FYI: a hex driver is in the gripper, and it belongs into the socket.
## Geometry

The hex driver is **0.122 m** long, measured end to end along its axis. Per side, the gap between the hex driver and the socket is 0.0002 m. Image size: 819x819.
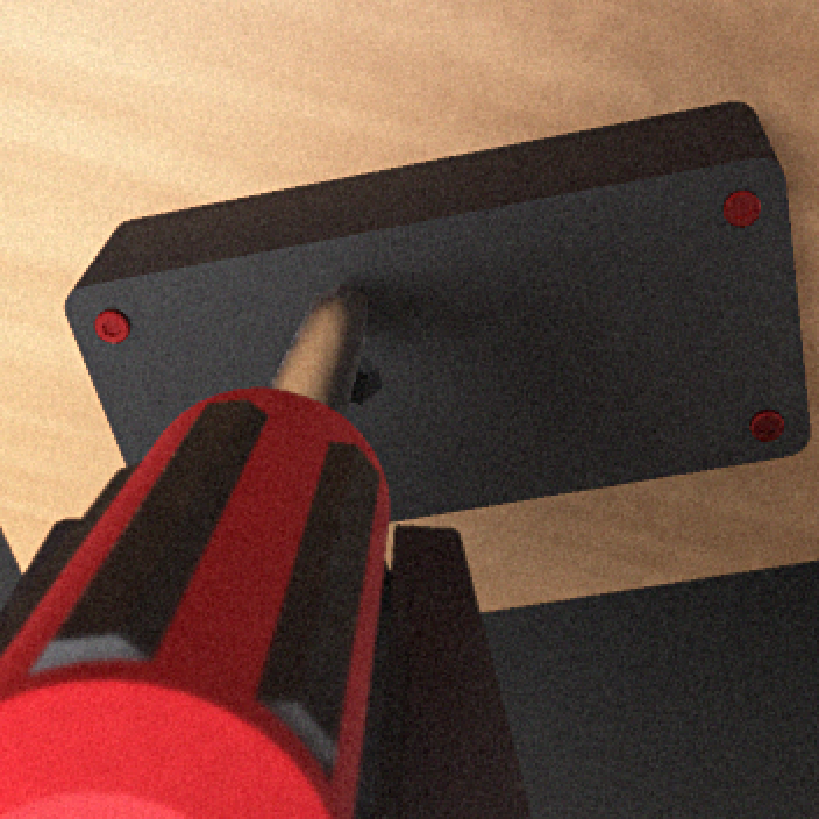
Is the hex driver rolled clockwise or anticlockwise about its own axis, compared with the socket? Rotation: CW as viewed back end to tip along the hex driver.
clockwise

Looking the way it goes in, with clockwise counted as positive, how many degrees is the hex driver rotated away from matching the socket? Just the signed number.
+13

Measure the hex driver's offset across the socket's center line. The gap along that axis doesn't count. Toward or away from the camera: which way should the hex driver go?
Away from the camera

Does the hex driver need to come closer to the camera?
No.

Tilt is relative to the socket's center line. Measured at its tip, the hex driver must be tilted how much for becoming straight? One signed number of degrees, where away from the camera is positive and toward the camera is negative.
-13°
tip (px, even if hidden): (341, 312)
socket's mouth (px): (353, 378)
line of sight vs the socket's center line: 27 deg
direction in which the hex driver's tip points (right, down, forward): [-0.04, -0.33, 0.94]
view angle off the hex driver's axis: 12 deg
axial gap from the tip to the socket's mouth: 3.2 mm
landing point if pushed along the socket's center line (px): (344, 301)
